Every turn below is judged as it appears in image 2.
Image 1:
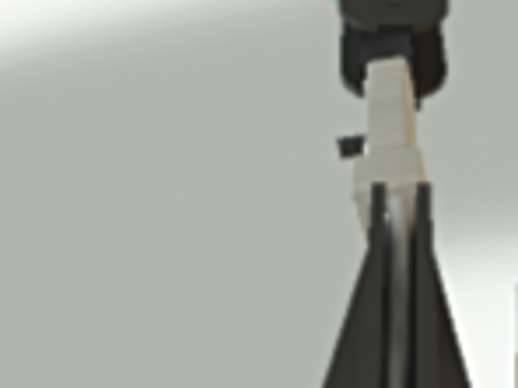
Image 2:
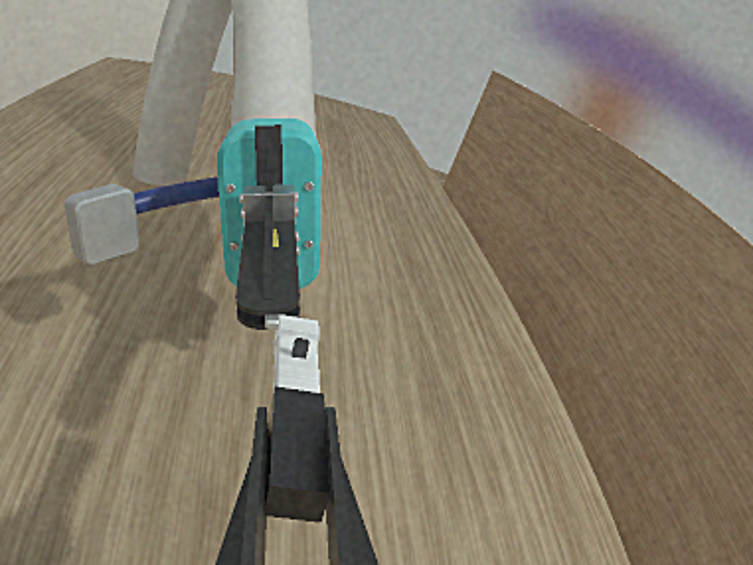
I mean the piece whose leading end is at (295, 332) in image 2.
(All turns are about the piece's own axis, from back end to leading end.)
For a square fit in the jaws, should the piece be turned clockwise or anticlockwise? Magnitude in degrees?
anticlockwise, 11°
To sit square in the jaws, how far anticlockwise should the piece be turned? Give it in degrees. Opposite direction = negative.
11
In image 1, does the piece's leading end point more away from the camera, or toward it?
toward
